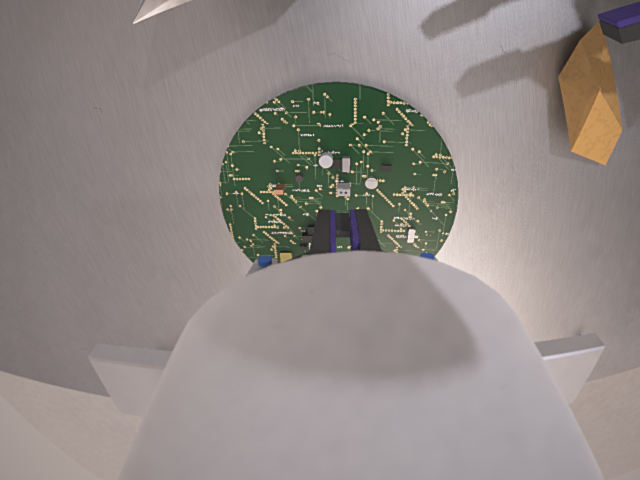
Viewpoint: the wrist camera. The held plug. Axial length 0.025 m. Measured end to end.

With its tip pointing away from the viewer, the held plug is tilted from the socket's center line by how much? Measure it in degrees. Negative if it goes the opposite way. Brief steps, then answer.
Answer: Tip at x=341, y=210
20 mm back along its center line: x=342, y=228
If it were straight, that would be at x=339, y=233
The difference has a component of 4.4 px toward the viewer
At about 2.01 px/mm, that's 4.4 / 2.01 = 2.2 mm
Its rear end leans asin(2.2 / 20) = 6° that way, so its tip points away from the viewer
So: 6

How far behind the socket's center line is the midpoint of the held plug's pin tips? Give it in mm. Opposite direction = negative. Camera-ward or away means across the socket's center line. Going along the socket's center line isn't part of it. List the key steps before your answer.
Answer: Tip at x=341, y=210, socket at x=343, y=192
Gap along the axis ≈ 24.6 mm
Pushed straight in, it lands at x=343, y=188
Its miss has a component of 4.2 px toward the viewer
Scale that way ≈ 1.69 px/mm
Offset = 4.2 / 1.69 = 2.5 mm
So: -2.5

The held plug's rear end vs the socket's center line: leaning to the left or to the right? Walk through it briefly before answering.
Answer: Tip at x=341, y=210
20 mm back along its center line: x=342, y=228
If it were straight, that would be at x=339, y=233
The difference has a component of 2.9 px to the right
At about 2.37 px/mm, that's 2.9 / 2.37 = 1.2 mm
Its rear end leans asin(1.2 / 20) = 3° that way, so its tip points to the left
So: right
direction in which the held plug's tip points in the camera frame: [0.03, -0.46, 0.89]
